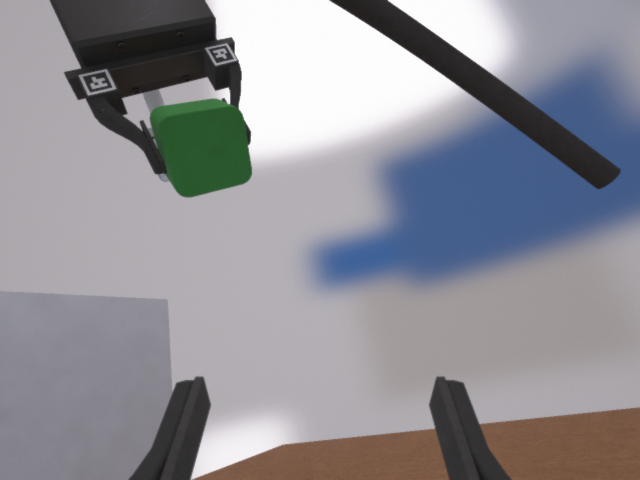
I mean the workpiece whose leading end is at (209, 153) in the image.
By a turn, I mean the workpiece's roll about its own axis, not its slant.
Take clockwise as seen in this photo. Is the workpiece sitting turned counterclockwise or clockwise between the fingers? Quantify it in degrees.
Clockwise, 6°

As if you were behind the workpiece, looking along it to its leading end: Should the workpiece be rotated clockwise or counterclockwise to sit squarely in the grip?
Clockwise

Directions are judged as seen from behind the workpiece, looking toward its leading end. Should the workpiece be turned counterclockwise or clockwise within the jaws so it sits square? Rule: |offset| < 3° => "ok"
Clockwise
